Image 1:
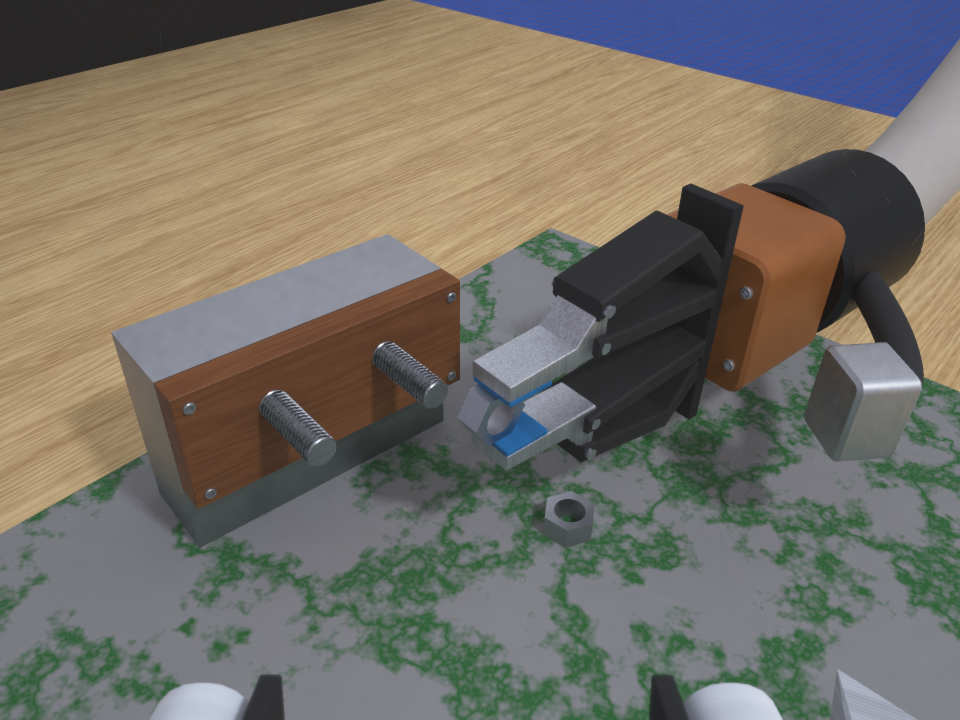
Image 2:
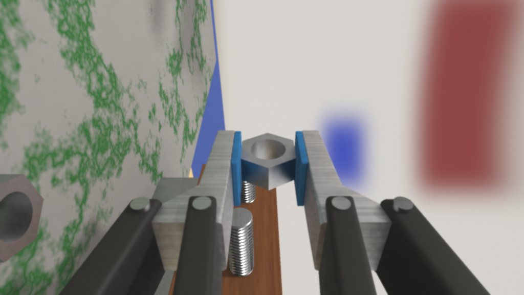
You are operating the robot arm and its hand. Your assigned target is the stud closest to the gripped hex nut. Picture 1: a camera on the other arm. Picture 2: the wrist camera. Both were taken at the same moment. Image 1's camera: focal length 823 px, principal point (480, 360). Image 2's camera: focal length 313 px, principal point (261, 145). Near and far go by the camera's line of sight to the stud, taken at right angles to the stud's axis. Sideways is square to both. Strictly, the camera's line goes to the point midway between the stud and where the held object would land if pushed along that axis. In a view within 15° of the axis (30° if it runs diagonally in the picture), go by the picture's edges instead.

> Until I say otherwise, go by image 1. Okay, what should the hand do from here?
Move the gripped hex nut 7.7 mm toward the bottom of the picture and 9.3 mm further from the camera. Then guide it straight on.
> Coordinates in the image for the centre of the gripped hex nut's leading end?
(481, 403)
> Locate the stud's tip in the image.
(436, 395)
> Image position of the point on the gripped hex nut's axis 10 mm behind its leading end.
(500, 418)
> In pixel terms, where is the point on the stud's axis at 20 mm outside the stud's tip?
(470, 423)
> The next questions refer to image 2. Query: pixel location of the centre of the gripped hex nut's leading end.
(268, 171)
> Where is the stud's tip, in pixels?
(239, 216)
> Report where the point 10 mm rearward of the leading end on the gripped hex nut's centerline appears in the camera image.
(268, 149)
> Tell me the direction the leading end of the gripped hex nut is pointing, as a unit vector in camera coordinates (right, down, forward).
[0.01, 0.82, 0.57]
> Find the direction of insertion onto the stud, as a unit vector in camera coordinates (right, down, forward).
[0.00, 0.84, 0.55]
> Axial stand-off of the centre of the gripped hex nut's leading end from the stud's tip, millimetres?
24.8 mm
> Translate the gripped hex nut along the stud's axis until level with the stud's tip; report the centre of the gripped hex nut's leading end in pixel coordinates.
(267, 217)
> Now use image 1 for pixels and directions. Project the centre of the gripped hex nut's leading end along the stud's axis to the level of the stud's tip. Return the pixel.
(436, 369)
